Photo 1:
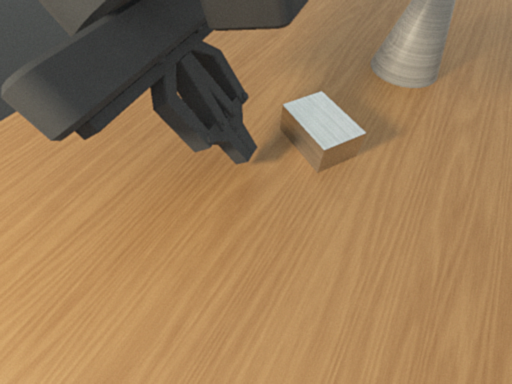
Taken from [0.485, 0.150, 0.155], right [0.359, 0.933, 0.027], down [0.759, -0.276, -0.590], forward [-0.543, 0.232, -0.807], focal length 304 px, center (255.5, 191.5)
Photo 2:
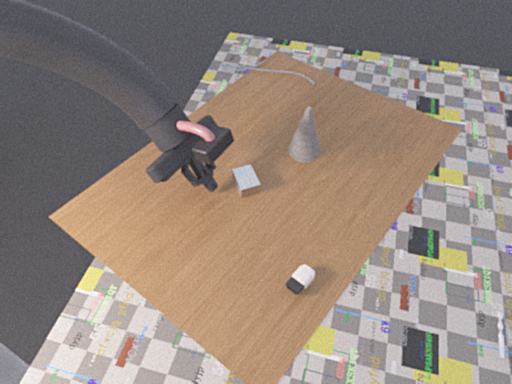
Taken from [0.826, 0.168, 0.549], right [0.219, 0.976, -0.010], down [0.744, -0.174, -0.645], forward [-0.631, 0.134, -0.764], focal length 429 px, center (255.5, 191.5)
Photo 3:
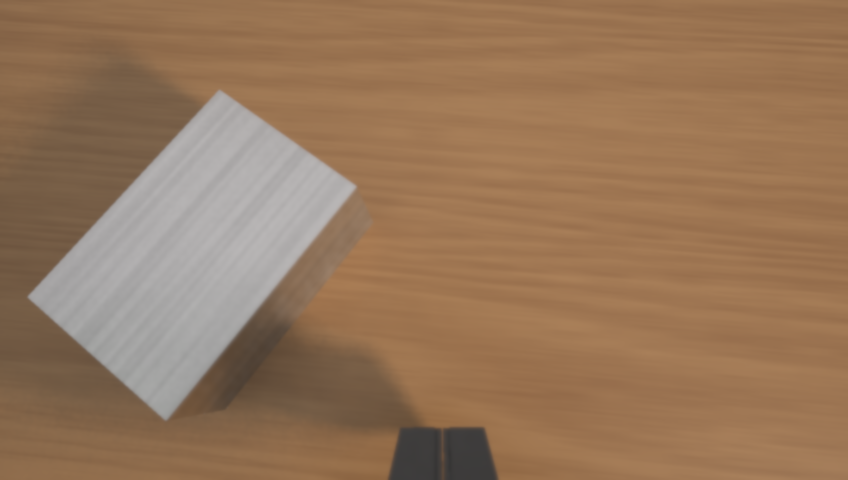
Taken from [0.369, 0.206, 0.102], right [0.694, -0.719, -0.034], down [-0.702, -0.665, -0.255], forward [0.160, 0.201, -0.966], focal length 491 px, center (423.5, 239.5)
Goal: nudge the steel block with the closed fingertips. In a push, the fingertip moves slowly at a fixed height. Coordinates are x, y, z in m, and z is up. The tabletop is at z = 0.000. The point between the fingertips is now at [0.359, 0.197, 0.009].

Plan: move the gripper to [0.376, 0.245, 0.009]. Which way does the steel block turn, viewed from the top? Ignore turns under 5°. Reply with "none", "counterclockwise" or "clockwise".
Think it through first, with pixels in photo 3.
The push goes from [442, 451] to [329, 204].
In photo 3, it goes mostly up.
The center of mass is at [222, 255].
The push's line passes right of the center of mass.
Pushing up, right of the center of mass, turns it counterclockwise.
Answer: counterclockwise

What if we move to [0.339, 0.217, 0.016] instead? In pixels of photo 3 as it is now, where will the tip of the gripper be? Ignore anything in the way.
[273, 454]

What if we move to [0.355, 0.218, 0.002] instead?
[348, 378]
